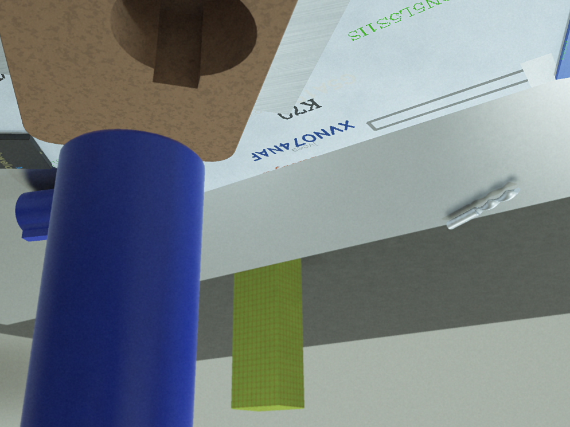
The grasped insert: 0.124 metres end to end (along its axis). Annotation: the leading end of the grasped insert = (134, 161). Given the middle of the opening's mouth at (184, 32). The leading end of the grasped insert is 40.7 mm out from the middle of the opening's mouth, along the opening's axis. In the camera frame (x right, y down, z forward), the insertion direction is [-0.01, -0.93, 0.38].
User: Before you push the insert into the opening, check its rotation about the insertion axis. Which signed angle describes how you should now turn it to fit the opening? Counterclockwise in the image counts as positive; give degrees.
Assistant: -15°

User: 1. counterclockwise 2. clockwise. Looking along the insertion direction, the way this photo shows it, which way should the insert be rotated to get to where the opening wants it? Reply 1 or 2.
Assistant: 2

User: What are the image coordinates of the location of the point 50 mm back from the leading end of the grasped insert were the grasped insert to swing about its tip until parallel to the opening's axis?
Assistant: (114, 363)

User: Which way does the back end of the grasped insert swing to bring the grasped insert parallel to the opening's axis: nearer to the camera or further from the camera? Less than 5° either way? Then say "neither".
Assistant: neither

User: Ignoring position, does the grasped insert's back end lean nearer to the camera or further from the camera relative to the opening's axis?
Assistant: Further

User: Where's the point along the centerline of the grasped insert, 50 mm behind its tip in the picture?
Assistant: (115, 364)

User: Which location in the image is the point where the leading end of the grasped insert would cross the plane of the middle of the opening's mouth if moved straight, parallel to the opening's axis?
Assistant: (147, 31)

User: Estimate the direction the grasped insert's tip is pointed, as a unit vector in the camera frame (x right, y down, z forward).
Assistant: [0.00, -0.94, 0.35]
